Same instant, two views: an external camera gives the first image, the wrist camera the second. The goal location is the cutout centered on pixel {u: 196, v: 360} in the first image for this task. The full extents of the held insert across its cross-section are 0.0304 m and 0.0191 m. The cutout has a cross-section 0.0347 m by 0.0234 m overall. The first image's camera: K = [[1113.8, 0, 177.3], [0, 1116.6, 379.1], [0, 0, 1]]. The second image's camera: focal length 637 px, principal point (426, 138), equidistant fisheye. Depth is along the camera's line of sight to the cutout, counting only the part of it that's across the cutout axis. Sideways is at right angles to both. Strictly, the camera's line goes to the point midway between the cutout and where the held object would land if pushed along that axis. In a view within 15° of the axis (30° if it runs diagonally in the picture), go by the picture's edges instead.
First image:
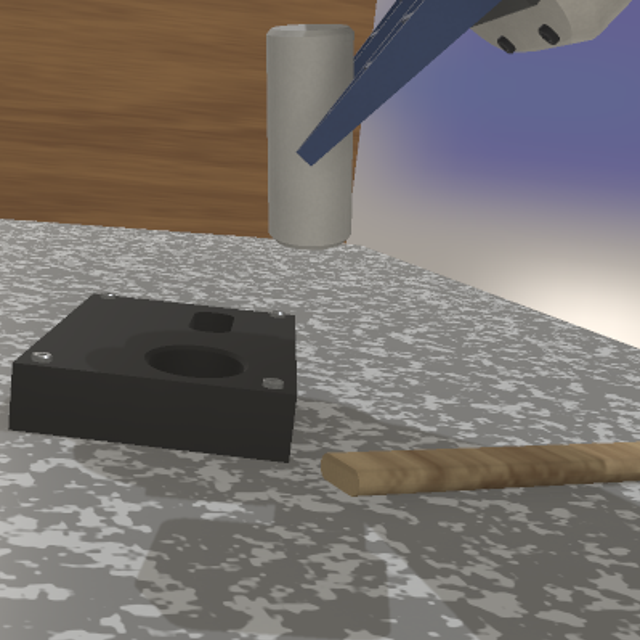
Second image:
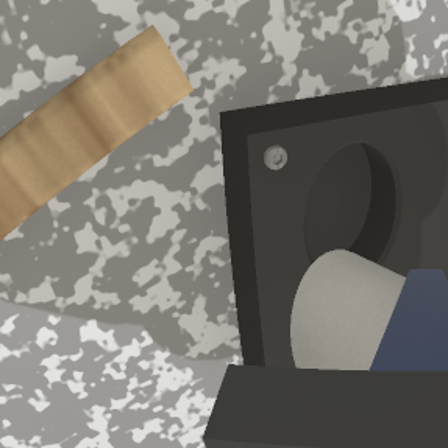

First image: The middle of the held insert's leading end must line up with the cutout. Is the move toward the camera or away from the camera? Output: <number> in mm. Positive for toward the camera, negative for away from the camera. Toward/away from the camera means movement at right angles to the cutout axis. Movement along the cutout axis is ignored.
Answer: -0.2
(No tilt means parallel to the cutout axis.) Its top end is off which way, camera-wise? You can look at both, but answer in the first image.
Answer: Toward the camera.
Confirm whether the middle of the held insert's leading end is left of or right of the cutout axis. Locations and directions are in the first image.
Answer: Right
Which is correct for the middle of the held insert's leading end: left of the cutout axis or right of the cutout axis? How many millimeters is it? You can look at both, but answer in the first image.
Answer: Right, 23.5 mm
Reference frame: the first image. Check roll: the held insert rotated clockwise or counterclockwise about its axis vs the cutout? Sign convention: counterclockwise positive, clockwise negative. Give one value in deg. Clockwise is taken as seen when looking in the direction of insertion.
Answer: 4
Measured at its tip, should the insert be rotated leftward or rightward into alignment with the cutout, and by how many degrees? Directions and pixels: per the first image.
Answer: Leftward, 7°
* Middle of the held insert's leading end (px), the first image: (309, 236)
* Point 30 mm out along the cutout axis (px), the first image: (208, 236)
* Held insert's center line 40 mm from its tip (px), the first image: (309, 58)
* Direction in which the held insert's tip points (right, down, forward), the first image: [0.04, 0.94, 0.34]
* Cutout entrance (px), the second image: (354, 217)
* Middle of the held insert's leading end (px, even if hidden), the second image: (336, 329)
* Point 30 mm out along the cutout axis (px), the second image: (438, 281)
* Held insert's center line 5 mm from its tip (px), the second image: (355, 341)
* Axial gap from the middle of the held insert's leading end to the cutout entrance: 32.5 mm
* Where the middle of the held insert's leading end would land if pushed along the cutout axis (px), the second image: (257, 244)
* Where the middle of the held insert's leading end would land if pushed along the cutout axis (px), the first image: (293, 371)
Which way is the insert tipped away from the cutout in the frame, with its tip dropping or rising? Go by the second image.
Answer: dropping
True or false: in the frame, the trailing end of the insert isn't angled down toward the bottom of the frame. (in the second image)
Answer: True
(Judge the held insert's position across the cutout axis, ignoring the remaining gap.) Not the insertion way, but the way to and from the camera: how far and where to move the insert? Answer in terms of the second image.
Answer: 14.7 mm farther from the camera
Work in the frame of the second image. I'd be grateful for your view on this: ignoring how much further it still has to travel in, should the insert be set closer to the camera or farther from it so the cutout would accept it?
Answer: farther
